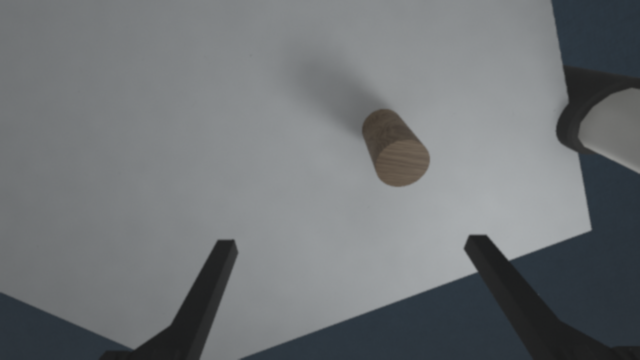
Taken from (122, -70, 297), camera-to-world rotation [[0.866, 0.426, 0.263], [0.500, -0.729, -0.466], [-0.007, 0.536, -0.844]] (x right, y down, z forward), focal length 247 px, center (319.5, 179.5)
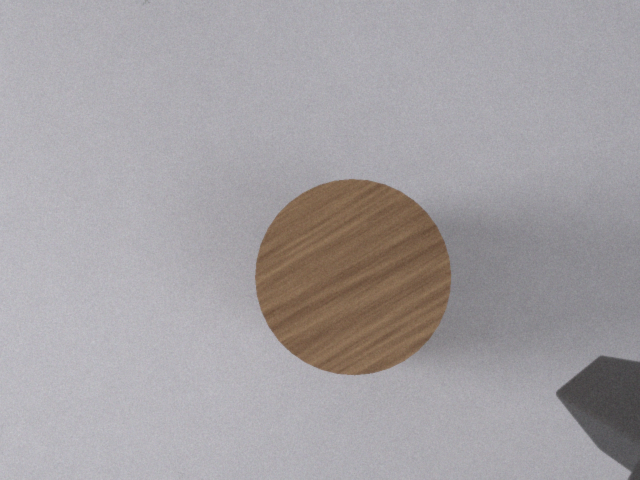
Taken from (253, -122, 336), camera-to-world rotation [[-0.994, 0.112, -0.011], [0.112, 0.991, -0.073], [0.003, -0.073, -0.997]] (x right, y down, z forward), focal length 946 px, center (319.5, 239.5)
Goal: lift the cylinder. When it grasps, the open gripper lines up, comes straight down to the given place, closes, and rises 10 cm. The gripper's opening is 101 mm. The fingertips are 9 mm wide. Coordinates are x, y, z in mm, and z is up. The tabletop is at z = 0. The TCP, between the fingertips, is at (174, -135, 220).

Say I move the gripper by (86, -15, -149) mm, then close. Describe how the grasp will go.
It slips out as the fingers close.

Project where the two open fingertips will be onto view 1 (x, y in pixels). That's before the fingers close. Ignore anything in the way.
(348, 177) and (443, 175)

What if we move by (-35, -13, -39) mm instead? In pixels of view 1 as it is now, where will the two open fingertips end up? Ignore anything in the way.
(190, 186) and (368, 181)

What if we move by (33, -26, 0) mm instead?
(278, 298) and (471, 295)

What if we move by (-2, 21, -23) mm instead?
(261, 183) and (472, 177)

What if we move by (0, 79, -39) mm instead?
(325, 67) and (564, 58)
